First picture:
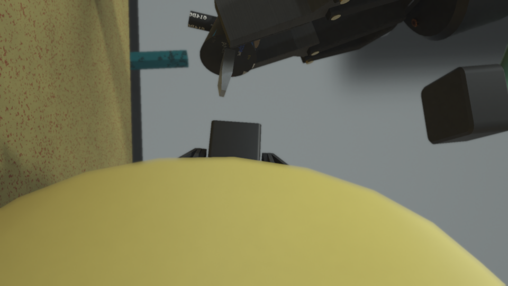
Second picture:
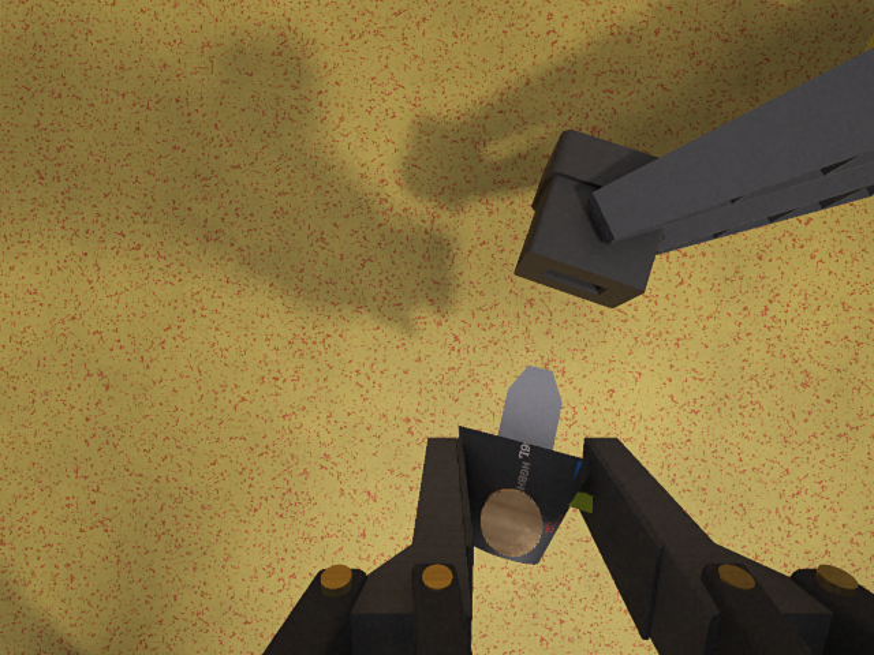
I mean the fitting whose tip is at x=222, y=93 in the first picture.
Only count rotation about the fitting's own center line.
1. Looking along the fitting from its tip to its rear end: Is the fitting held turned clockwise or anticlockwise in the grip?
clockwise
